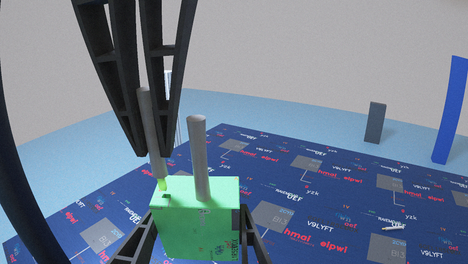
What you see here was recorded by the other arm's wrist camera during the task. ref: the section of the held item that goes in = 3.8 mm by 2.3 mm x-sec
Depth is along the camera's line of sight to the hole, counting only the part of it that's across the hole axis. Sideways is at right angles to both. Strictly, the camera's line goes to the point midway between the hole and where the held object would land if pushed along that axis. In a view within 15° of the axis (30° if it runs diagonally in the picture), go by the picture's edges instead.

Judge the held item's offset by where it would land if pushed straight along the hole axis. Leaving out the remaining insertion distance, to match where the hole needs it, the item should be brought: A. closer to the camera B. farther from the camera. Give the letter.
A
